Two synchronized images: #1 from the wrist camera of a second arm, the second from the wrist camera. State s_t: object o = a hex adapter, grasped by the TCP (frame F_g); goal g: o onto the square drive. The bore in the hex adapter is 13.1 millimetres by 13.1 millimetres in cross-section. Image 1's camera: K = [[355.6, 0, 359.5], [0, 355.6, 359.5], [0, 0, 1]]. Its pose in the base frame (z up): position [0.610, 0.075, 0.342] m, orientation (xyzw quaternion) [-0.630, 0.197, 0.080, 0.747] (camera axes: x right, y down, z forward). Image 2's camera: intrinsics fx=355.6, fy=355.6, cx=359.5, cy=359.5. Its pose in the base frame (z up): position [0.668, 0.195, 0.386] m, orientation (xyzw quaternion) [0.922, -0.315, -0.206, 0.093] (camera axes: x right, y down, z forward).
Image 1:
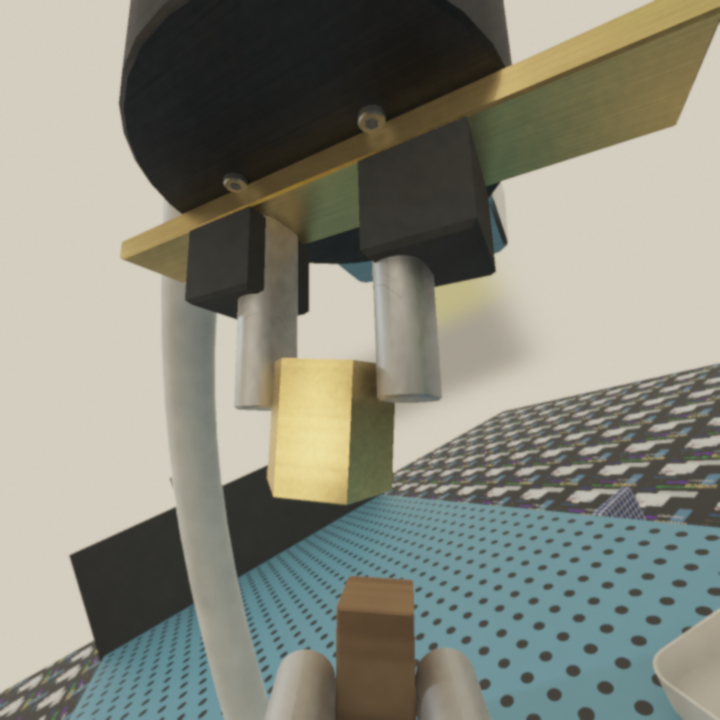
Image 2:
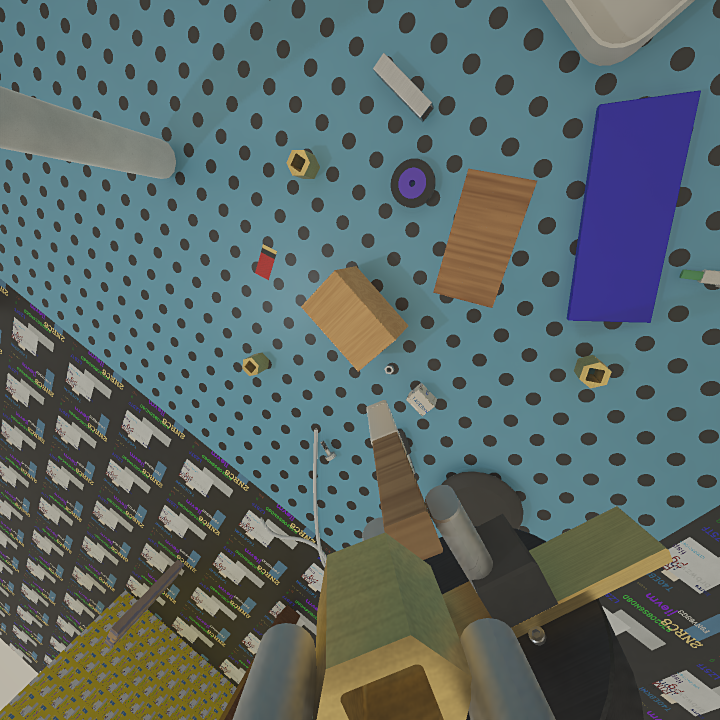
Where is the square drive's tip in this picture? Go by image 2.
(413, 539)
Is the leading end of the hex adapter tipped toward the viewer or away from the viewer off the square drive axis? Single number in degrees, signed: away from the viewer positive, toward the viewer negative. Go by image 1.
+4
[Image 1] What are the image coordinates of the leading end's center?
(327, 485)
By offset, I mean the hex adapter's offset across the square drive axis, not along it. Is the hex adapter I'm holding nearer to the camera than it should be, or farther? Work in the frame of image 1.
It's farther than it should be.
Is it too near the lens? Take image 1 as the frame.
No
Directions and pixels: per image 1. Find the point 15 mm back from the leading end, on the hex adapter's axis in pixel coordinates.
(331, 410)
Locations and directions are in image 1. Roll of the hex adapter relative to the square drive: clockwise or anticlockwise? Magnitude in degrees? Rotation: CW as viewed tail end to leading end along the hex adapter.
2 degrees clockwise
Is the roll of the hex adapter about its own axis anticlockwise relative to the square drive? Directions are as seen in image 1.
no
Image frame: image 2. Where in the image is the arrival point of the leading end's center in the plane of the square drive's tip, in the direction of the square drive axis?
(370, 539)
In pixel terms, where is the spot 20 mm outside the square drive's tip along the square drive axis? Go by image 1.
(376, 477)
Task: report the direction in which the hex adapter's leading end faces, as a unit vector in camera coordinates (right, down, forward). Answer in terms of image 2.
[-0.08, -0.13, 0.99]
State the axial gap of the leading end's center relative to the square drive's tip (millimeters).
17.5
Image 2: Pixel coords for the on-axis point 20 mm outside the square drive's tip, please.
(428, 596)
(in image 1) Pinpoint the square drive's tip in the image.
(377, 593)
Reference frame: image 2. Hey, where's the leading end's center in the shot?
(374, 587)
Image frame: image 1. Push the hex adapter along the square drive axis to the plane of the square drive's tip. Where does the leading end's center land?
(326, 578)
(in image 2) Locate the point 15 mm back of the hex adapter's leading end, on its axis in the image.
(384, 651)
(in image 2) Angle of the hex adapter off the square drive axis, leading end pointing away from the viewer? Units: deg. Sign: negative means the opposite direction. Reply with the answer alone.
-3
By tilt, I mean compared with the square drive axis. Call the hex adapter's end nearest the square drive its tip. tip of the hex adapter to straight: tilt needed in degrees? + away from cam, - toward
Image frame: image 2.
+3°
